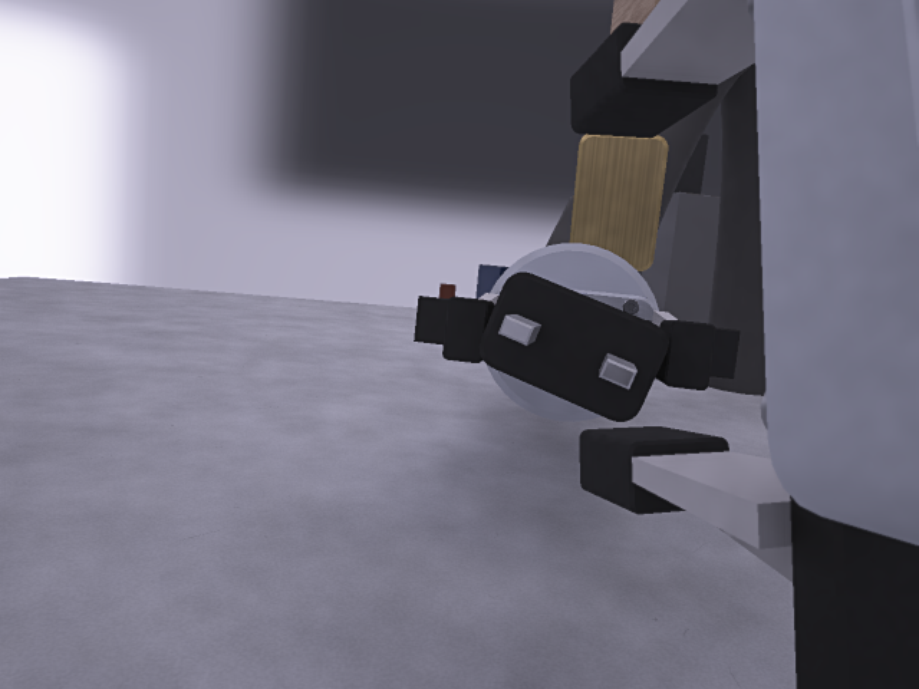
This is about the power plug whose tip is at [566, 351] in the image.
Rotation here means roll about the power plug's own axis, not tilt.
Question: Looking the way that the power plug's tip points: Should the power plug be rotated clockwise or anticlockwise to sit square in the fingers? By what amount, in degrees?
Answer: Clockwise, 16 deg

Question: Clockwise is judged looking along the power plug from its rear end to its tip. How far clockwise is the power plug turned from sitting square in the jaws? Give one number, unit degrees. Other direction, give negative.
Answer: -16

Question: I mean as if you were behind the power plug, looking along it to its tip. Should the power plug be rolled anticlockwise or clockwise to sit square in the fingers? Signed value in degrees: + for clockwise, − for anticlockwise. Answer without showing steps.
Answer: 16
